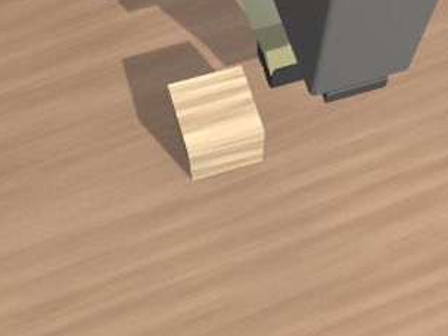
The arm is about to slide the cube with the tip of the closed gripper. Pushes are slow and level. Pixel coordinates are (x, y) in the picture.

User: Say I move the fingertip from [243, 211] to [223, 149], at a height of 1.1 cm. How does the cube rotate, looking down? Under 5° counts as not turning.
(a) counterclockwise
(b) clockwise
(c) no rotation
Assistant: c
